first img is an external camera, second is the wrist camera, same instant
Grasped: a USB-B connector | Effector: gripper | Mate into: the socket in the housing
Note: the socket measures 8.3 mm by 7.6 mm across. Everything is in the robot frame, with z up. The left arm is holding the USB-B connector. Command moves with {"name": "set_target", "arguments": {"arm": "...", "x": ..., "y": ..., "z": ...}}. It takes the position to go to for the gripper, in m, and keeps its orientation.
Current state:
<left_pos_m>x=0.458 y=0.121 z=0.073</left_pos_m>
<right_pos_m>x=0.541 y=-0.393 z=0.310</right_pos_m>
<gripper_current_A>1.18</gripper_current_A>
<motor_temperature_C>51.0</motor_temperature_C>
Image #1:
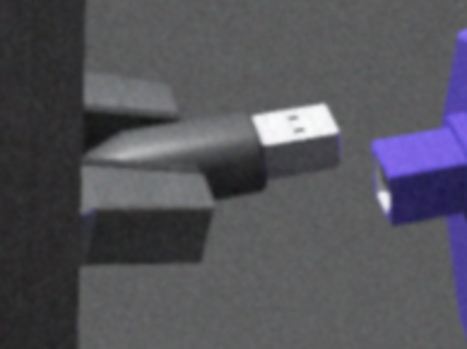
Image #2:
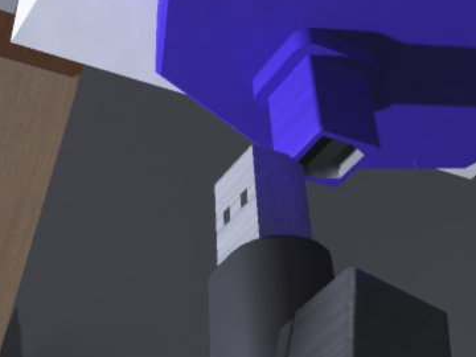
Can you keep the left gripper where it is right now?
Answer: {"name": "set_target", "arguments": {"arm": "left", "x": 0.458, "y": 0.121, "z": 0.073}}
